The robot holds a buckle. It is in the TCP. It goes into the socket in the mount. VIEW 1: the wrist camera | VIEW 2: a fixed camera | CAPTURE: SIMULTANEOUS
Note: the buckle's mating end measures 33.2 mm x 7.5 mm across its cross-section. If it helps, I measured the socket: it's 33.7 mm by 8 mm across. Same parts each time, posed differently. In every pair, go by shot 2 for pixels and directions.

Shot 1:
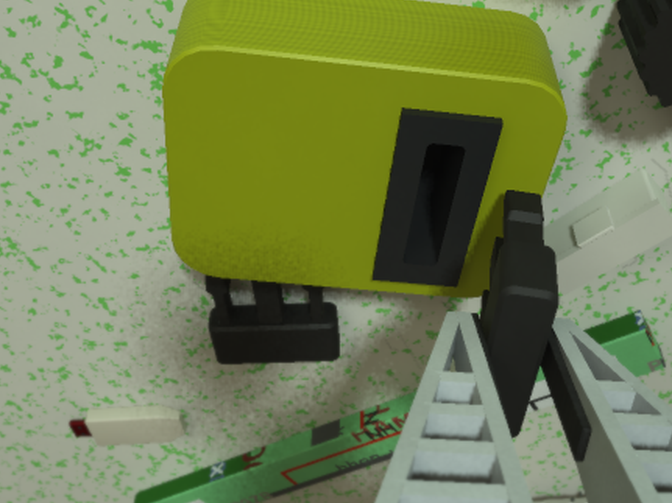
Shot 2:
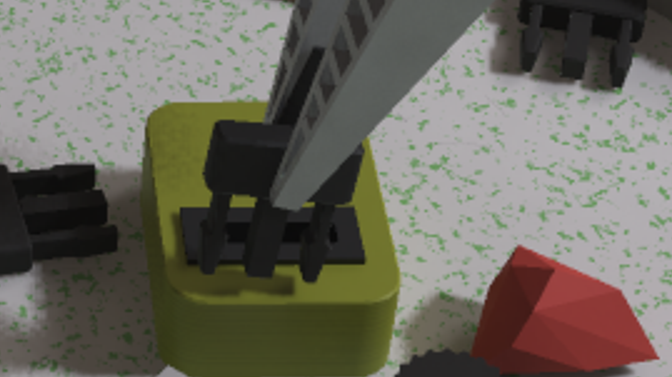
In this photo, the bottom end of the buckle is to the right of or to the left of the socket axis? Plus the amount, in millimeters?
Left, 3 mm
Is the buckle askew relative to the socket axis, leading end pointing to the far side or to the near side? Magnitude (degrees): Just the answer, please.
Near side, 10°
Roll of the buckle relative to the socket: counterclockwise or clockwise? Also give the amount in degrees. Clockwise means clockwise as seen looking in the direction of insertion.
Counterclockwise, 2°
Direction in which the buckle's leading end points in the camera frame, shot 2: [-0.13, 0.86, 0.49]

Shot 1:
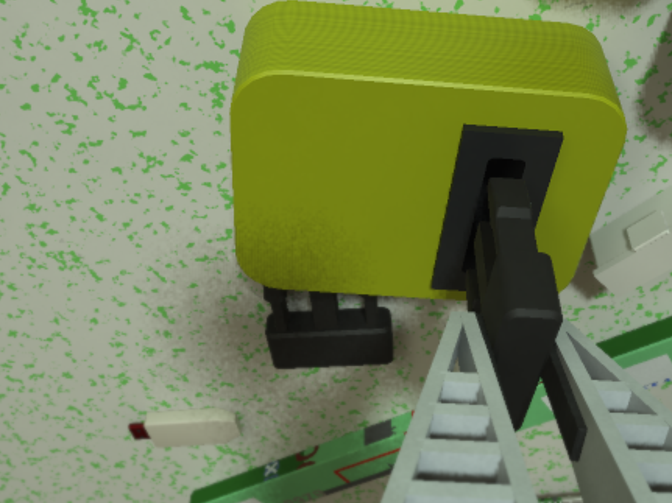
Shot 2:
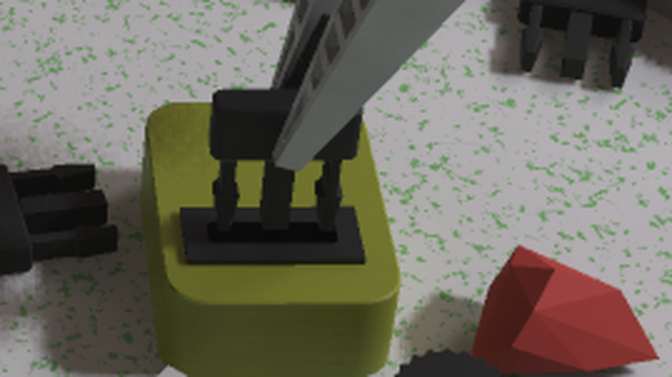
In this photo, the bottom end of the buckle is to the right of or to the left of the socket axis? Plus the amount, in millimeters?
0 mm
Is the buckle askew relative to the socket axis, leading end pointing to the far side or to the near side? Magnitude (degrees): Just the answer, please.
0°
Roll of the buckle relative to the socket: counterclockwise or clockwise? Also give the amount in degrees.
0°
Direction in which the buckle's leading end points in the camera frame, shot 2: [0.01, 0.79, 0.62]

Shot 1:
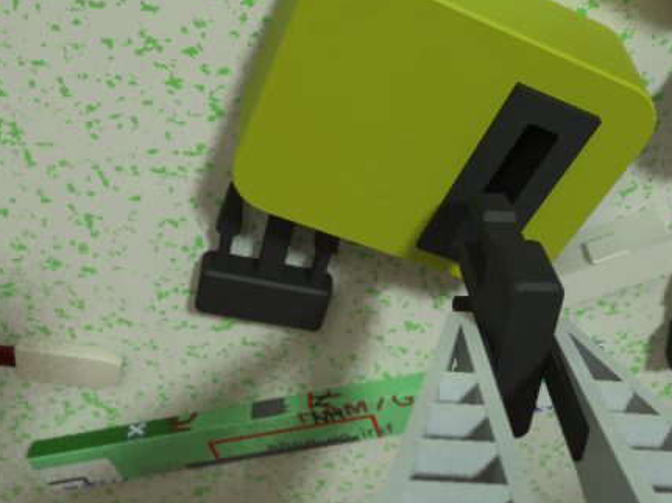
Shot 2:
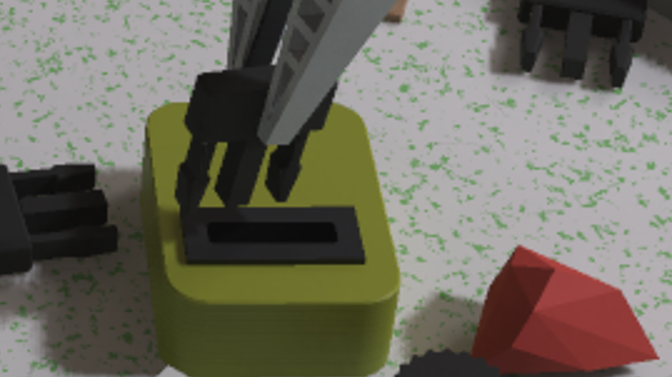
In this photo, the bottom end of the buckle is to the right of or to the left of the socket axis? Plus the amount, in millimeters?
Left, 12 mm
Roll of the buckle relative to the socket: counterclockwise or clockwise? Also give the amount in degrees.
Counterclockwise, 20°
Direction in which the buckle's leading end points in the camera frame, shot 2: [-0.15, 0.78, 0.61]

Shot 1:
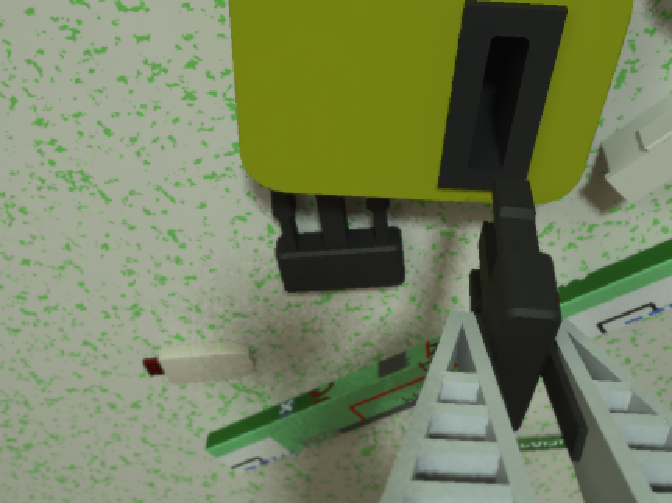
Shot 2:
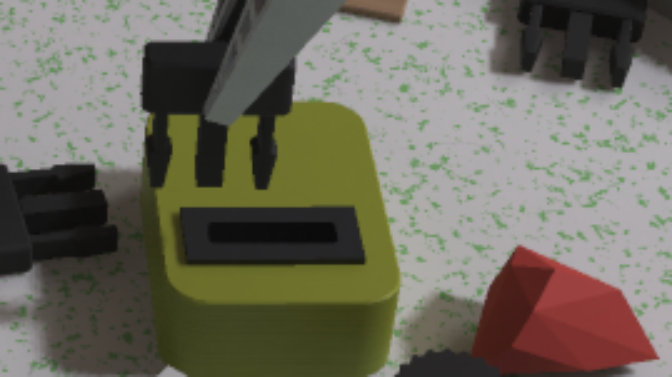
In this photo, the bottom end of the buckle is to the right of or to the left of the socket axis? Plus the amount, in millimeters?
Left, 18 mm
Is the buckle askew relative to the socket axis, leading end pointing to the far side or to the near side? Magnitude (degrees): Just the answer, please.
Near side, 1°
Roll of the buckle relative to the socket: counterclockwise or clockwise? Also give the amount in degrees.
Clockwise, 2°
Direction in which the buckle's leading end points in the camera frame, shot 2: [0.01, 0.80, 0.60]
